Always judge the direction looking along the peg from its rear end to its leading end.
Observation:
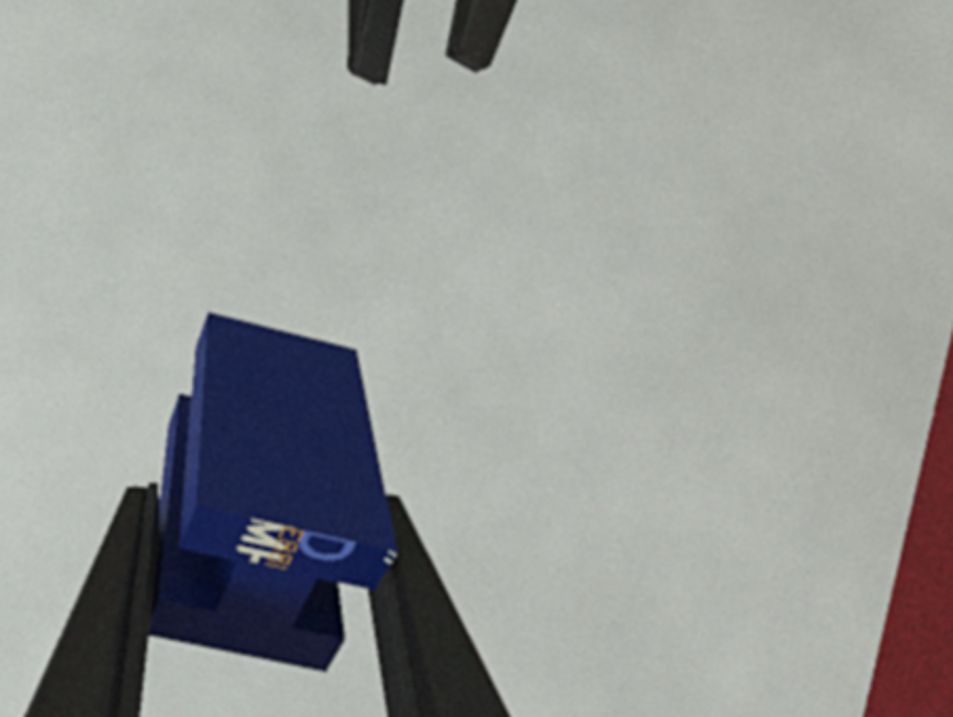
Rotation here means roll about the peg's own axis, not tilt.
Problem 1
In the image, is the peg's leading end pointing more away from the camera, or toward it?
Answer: Away
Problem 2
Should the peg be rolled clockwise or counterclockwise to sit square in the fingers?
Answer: Counterclockwise
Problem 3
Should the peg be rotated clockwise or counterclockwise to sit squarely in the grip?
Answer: Counterclockwise
